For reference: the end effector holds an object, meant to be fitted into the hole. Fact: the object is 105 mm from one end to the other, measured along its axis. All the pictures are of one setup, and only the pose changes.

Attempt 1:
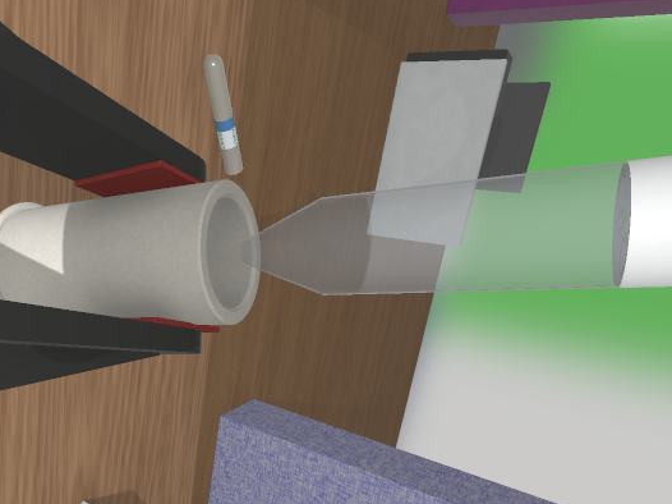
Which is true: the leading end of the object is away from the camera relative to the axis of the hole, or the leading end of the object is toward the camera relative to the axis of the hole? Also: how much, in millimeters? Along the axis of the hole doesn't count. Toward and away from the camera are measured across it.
0 mm

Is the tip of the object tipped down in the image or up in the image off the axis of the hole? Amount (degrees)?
0°
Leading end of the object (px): (244,252)

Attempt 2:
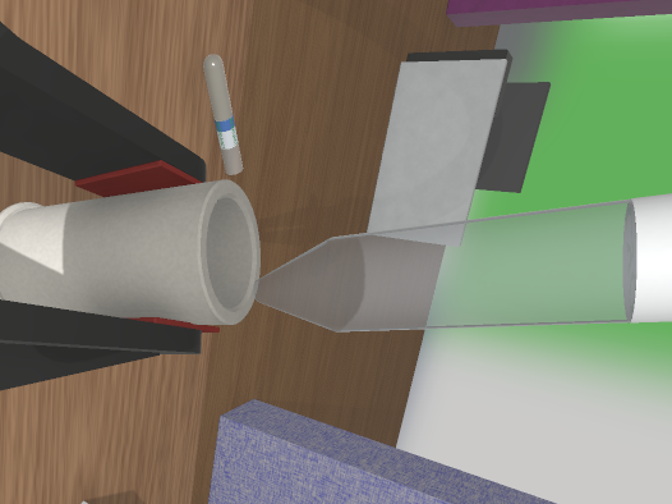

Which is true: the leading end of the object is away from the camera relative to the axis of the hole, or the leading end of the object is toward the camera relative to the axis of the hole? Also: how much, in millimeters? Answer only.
Away, 2 mm

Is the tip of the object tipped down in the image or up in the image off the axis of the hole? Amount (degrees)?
Down, 3°
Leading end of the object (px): (257,291)

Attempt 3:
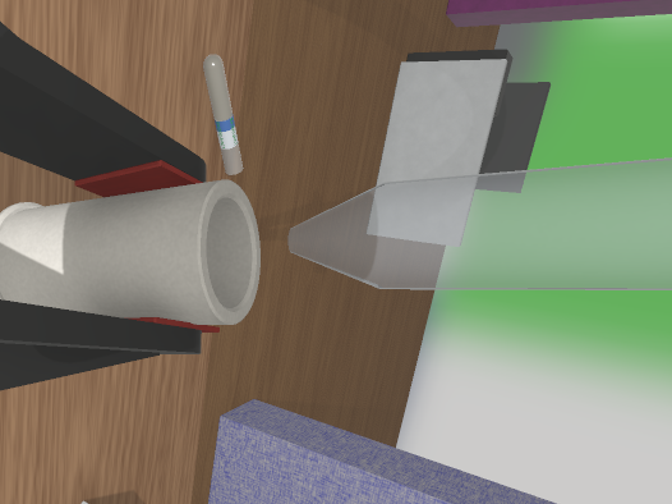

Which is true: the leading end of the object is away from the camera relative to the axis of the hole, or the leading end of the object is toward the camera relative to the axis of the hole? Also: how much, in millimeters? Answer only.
Toward, 3 mm

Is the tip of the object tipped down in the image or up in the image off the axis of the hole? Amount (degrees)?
Up, 2°
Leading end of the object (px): (291,240)

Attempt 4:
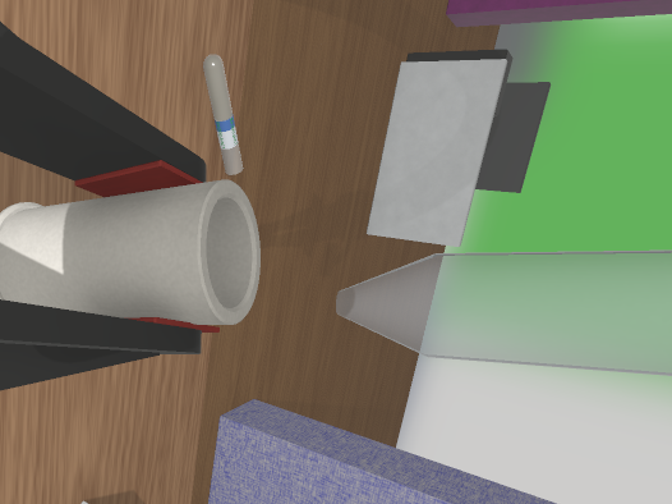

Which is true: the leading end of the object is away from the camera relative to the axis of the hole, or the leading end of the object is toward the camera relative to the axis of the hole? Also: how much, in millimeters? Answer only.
Away, 1 mm

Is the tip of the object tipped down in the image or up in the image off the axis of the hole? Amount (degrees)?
Up, 3°
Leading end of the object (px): (339,302)

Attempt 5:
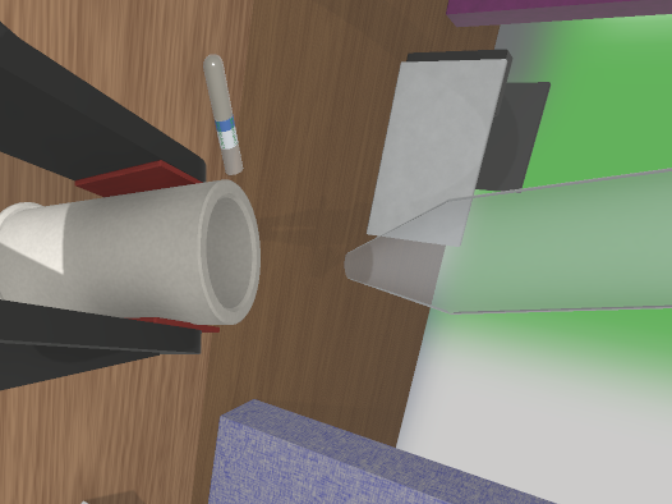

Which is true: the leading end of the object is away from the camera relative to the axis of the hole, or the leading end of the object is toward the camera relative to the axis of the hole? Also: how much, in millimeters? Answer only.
Toward, 5 mm

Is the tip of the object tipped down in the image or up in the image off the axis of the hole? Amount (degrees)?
Down, 2°
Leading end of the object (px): (348,265)

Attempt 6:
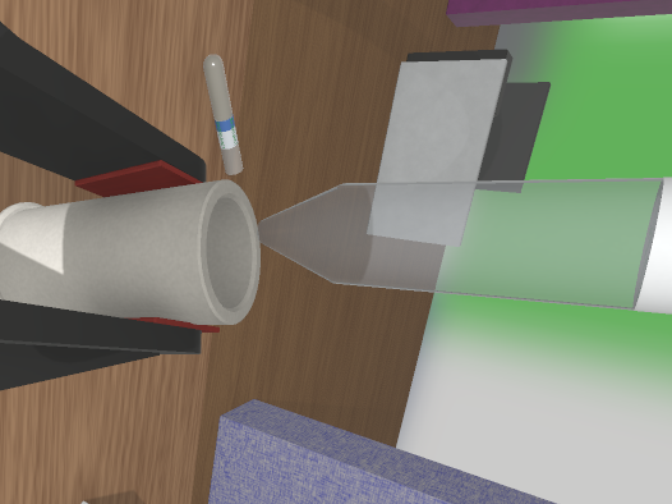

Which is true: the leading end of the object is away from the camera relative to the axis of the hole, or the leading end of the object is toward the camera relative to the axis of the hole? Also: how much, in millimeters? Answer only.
Away, 1 mm

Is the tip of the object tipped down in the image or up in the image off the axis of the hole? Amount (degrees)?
Up, 7°
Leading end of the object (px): (262,231)

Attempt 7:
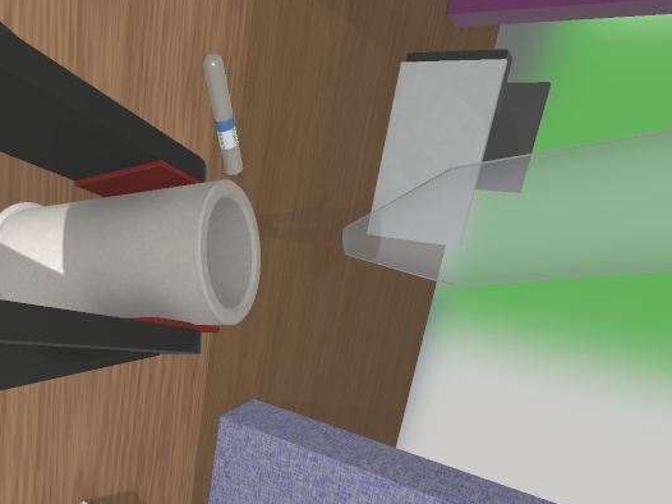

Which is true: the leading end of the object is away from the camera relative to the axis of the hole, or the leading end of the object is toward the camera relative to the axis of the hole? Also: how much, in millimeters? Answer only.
Toward, 7 mm

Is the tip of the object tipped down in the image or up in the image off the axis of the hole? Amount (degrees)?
Down, 3°
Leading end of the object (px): (345,241)

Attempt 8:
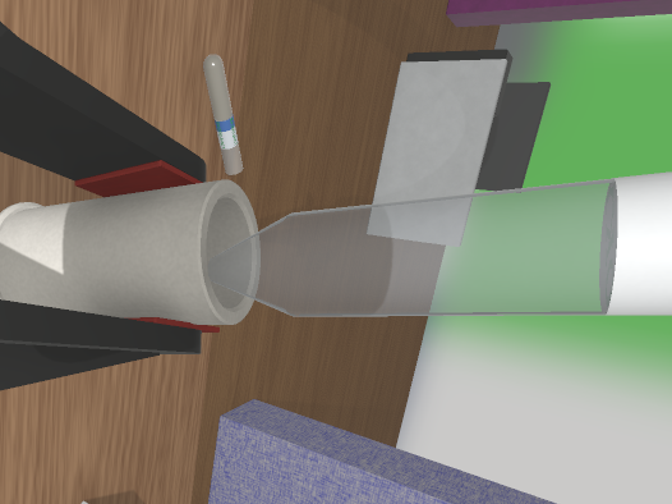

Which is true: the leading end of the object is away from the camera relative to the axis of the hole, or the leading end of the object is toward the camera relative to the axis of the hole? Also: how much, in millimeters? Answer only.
Toward, 9 mm

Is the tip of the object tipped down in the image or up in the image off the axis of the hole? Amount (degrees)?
0°
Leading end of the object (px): (213,269)
